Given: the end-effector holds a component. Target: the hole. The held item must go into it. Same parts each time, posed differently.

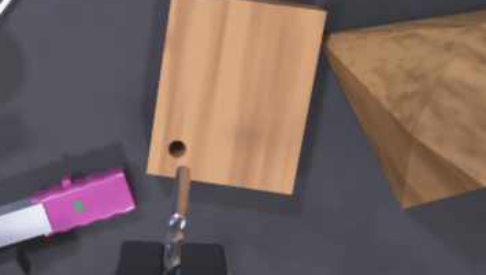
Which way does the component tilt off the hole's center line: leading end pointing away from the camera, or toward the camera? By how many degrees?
toward, 4.8°
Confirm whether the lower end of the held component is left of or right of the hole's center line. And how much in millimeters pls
right, 1.6 mm
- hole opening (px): (177, 149)

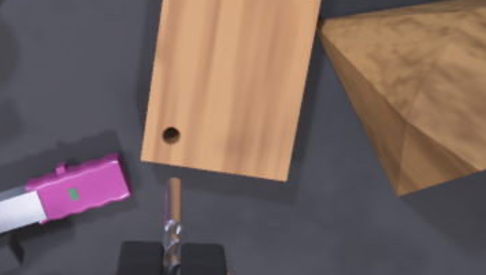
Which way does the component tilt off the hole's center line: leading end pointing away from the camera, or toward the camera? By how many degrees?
0.0°
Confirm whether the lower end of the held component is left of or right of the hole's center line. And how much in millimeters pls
right, 1.1 mm
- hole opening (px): (171, 136)

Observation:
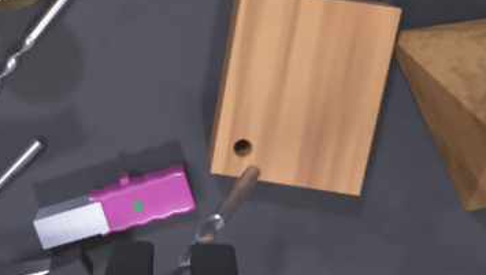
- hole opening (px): (243, 148)

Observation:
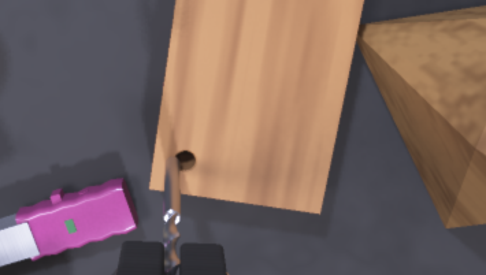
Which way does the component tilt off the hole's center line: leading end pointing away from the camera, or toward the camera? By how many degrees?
toward, 7.4°
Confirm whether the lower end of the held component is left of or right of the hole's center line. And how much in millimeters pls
left, 3.2 mm
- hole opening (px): (185, 160)

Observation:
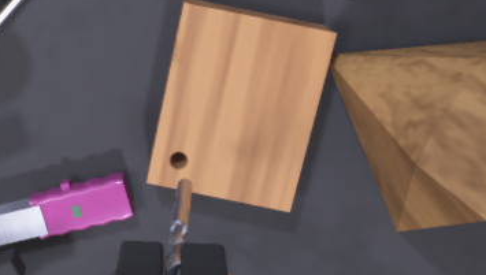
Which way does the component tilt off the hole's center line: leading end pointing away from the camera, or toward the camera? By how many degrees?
away, 0.3°
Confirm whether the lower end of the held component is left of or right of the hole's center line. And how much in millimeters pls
right, 1.6 mm
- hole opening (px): (178, 160)
